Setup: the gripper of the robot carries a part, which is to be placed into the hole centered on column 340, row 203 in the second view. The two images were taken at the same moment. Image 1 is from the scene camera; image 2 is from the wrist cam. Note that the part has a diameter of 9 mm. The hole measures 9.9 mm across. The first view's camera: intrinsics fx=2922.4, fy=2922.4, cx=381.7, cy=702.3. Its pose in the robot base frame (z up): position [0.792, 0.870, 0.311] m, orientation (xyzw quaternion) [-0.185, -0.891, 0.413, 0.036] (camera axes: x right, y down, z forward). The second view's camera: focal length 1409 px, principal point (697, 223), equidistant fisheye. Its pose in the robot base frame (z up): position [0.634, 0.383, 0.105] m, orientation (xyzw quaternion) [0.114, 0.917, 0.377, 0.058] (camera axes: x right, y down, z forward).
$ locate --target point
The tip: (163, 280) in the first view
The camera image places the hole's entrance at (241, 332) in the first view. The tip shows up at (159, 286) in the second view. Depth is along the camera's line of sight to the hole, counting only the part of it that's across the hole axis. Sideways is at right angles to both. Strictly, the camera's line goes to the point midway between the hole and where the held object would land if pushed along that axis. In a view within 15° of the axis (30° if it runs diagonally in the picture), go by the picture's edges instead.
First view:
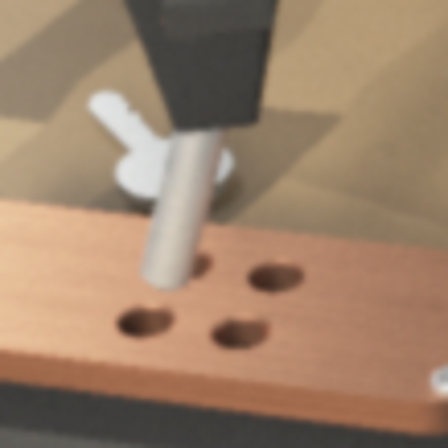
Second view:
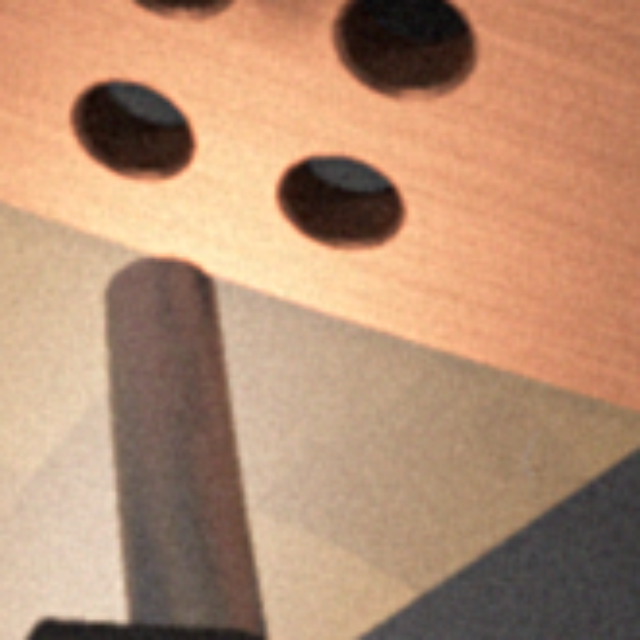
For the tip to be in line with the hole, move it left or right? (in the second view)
Right
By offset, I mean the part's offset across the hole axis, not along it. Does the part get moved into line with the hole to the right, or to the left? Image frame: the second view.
right
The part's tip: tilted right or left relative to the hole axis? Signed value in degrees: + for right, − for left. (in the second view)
-18
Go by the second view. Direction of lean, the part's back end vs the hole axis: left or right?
Right
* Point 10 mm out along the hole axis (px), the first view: (234, 284)
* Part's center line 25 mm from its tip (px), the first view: (194, 156)
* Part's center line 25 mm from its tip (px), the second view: (187, 556)
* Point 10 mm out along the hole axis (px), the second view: (315, 295)
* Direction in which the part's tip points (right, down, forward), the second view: [-0.32, -0.67, 0.66]
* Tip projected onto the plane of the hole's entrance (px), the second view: (197, 184)
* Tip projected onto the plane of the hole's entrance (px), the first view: (172, 335)
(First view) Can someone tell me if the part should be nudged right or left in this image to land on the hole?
It should be nudged right.
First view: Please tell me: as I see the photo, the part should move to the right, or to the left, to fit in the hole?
To the right
